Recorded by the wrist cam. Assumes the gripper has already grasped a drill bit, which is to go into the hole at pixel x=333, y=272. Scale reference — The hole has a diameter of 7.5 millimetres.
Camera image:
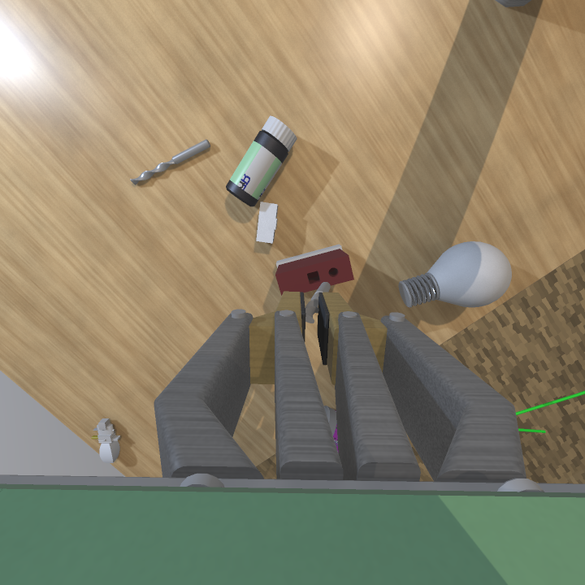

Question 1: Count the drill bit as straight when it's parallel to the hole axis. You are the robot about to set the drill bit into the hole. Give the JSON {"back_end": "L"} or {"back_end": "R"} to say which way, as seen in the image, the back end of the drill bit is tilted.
{"back_end": "L"}
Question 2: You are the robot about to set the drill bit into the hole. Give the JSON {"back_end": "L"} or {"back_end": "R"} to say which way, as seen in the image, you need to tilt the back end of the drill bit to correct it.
{"back_end": "R"}
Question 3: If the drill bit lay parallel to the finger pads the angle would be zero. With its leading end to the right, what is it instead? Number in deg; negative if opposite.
12
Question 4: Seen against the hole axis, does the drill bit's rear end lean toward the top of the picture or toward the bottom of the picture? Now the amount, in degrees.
Up, 5°
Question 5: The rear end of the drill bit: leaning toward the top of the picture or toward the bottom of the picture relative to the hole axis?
Up
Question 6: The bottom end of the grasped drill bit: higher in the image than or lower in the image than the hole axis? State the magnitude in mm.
Lower, 3.9 mm
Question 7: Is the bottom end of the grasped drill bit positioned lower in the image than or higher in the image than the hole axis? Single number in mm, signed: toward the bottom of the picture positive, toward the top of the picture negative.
3.9
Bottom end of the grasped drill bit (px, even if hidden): (325, 286)
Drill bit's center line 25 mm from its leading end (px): (321, 293)
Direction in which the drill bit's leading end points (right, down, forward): [0.20, -0.16, 0.97]
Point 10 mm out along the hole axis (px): (335, 275)
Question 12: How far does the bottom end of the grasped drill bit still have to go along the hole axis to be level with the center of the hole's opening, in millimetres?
Unclear when looking along the axis: probably 17 to 39 mm. A look from the side would help.
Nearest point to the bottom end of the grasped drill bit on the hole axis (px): (339, 280)
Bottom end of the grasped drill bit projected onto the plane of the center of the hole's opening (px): (321, 277)
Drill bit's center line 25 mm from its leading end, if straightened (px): (330, 296)
